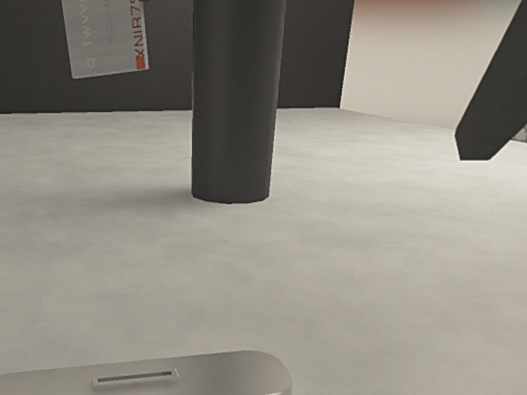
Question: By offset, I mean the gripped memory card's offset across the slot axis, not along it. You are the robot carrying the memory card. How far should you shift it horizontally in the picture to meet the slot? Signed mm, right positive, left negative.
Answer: +3.4 mm
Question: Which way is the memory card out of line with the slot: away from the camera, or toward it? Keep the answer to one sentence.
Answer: It is out of line away from the camera.
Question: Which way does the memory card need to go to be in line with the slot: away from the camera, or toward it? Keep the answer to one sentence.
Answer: It needs to go toward the camera.
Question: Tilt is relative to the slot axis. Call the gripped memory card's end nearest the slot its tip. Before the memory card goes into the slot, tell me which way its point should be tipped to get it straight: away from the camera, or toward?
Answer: Away
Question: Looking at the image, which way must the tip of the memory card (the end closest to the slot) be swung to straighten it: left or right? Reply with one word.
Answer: left
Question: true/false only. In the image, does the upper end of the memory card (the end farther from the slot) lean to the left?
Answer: true
